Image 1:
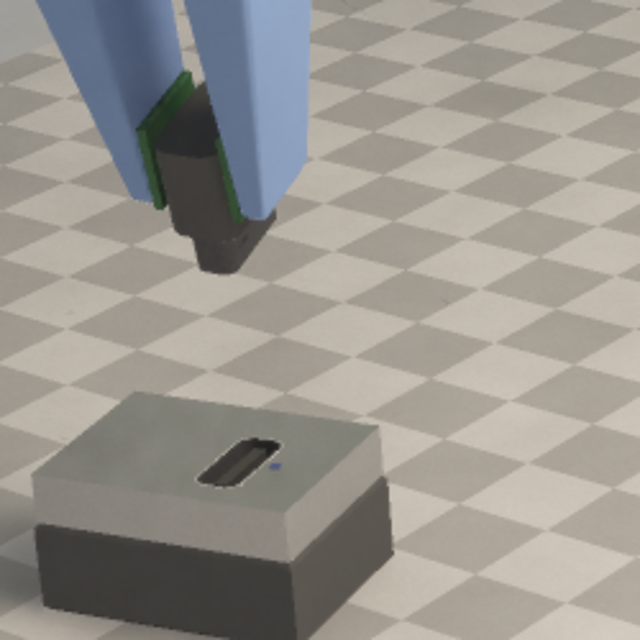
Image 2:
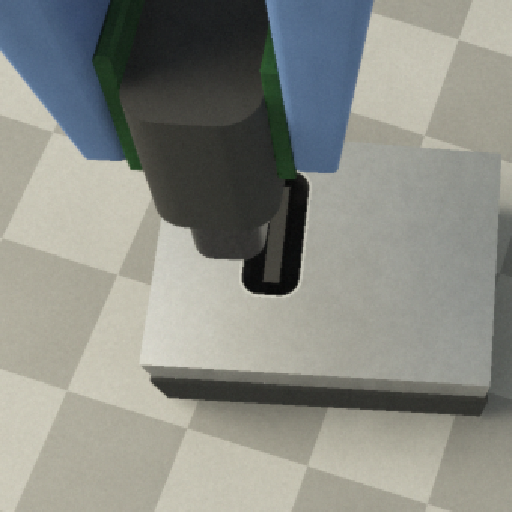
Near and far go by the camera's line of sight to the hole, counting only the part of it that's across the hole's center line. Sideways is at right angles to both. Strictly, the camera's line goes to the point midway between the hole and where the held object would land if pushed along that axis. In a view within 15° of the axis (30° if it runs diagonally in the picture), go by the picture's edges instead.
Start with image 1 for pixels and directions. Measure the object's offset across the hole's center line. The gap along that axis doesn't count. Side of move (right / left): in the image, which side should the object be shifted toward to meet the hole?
Left
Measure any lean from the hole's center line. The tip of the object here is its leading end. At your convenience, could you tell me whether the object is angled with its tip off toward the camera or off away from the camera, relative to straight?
Away
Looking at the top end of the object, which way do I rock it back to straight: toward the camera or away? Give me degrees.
Away from the camera, 14°
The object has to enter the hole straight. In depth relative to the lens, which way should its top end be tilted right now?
Away from the lens
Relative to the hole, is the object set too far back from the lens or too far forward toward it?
Too far back from the lens, 6 mm.
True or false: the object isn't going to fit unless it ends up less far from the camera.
True
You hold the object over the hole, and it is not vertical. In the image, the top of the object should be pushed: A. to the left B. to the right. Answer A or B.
B
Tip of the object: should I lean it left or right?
Left.
